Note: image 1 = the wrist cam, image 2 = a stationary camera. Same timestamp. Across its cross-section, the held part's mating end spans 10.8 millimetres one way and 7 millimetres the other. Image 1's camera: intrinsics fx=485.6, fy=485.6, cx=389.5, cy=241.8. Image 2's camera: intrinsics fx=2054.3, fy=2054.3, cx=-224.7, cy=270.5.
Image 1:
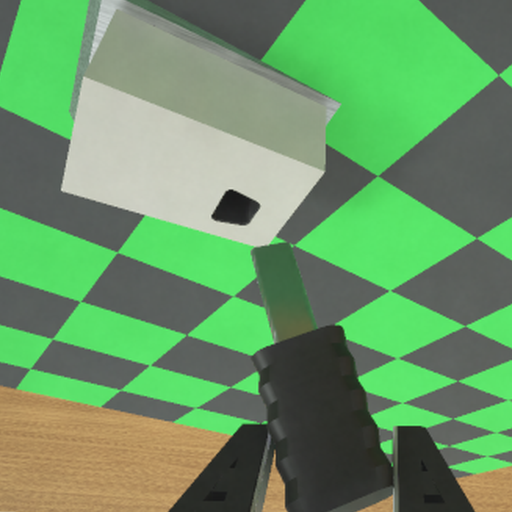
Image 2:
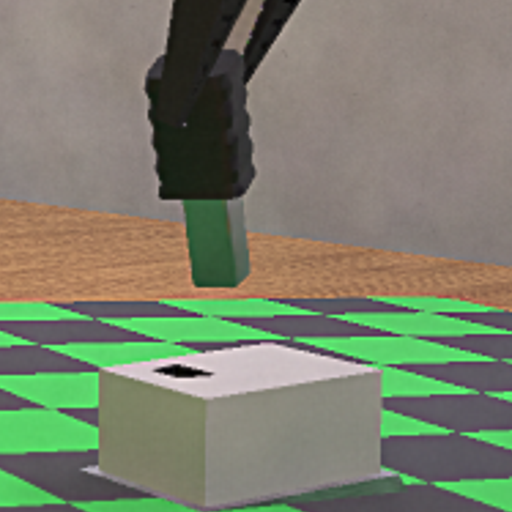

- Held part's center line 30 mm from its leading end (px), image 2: (200, 130)
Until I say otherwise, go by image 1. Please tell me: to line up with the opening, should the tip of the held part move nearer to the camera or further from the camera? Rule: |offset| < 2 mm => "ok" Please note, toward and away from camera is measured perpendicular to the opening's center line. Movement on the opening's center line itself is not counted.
Further
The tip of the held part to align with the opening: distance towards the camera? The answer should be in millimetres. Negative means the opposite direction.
-13.5
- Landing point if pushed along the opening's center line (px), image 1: (282, 174)
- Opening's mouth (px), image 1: (236, 209)
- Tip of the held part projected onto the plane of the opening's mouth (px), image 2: (217, 388)
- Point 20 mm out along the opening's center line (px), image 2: (182, 270)
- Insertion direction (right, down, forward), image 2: [0.02, 0.99, 0.16]
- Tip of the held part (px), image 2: (219, 279)
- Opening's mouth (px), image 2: (181, 371)
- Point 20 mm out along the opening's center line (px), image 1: (224, 287)
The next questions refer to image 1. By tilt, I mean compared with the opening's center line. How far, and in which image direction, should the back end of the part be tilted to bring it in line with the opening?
17° to the left
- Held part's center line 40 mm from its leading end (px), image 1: (342, 487)
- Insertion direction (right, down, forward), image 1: [-0.06, -0.81, 0.58]
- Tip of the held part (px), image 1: (274, 258)
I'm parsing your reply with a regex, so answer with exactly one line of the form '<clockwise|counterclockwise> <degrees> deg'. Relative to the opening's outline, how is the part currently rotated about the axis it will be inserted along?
counterclockwise 35 deg
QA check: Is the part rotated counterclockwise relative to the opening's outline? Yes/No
Yes
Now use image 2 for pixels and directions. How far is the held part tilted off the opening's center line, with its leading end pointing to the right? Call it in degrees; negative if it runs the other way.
7
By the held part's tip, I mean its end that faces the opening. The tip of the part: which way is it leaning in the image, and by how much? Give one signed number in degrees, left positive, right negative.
-7°
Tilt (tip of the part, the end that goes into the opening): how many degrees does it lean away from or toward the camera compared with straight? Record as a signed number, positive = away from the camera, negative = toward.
16°
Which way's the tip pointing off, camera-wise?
Away from the camera.
